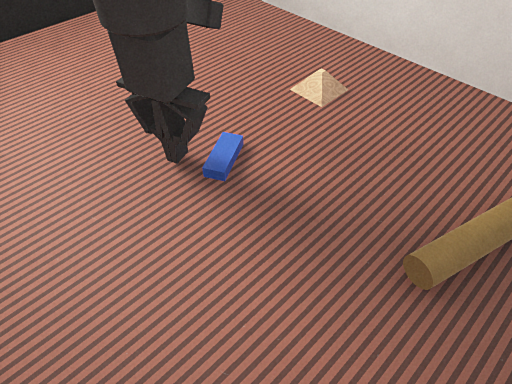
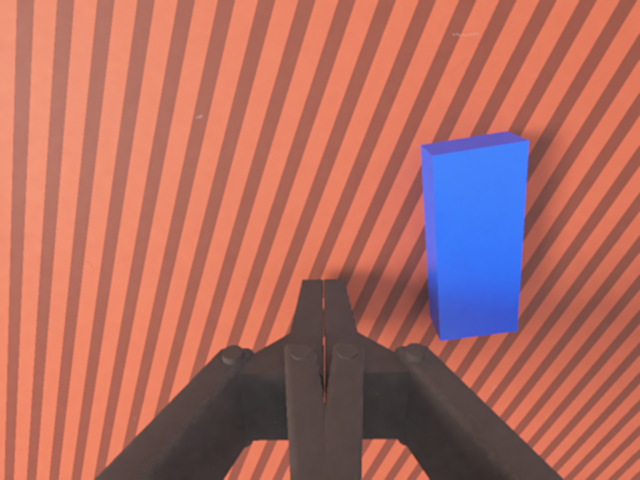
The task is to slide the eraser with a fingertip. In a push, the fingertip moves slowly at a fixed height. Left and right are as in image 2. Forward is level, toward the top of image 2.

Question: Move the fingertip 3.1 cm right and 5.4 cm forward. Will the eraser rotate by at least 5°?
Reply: Yes.

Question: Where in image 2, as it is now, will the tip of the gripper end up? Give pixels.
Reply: (443, 134)
